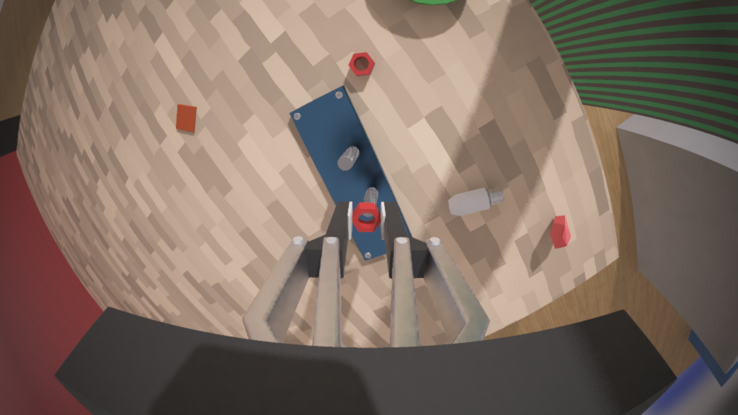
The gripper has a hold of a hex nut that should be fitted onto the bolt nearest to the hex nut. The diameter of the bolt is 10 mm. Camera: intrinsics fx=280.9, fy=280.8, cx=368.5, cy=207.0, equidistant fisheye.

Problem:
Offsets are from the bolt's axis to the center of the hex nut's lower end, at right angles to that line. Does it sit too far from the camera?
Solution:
No.
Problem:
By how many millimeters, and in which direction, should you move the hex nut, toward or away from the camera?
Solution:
2.1 mm away from the camera
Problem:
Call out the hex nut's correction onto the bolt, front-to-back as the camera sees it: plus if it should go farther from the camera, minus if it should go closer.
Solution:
+2.1 mm
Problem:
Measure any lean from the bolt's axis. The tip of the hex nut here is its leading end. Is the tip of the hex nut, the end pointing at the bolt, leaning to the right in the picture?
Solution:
No
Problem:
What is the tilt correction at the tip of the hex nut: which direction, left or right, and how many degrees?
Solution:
Right, 9°
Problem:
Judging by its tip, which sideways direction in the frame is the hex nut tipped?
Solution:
Left
